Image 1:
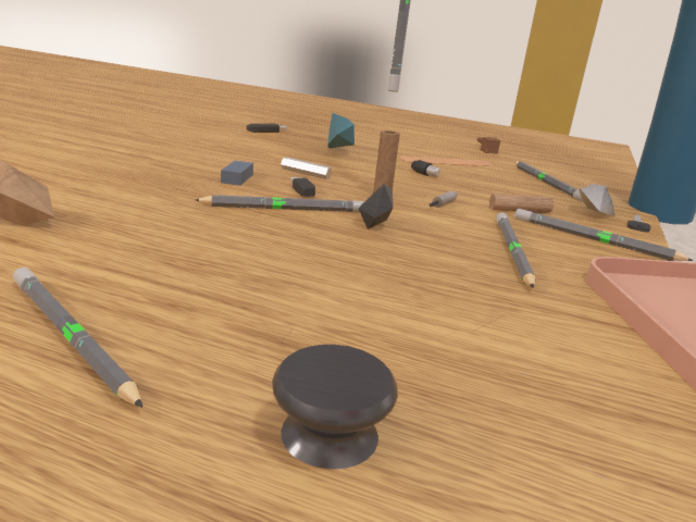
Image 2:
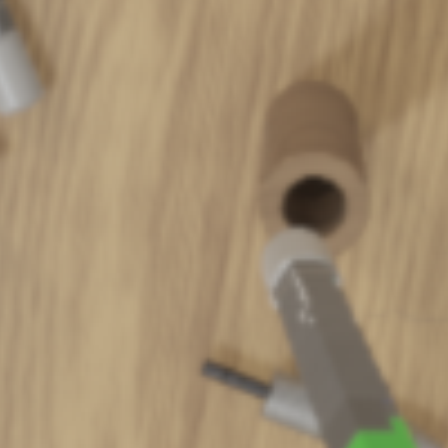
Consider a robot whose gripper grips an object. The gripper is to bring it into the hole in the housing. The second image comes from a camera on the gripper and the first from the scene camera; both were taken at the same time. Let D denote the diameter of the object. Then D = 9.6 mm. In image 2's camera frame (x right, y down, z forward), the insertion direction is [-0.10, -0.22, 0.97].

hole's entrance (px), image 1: (390, 132)
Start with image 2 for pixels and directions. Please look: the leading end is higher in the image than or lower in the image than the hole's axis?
higher
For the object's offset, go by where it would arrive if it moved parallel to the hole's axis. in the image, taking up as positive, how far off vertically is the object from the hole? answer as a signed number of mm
+2.0 mm
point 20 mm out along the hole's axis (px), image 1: (393, 109)
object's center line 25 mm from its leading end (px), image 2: (317, 316)
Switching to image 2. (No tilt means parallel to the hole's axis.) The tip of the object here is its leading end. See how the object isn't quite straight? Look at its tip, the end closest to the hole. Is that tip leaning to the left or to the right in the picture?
Left
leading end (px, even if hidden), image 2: (295, 260)
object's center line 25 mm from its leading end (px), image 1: (397, 61)
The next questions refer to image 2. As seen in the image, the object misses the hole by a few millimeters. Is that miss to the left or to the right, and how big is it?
To the left, 3.0 mm
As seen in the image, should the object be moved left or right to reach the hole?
Right
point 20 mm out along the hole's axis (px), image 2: (315, 242)
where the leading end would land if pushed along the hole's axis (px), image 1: (387, 132)
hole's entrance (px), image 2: (314, 207)
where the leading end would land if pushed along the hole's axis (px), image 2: (295, 195)
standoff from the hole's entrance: 35.7 mm
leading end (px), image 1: (392, 91)
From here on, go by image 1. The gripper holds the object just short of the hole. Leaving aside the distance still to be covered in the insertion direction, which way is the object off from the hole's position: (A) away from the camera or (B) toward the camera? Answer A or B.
B
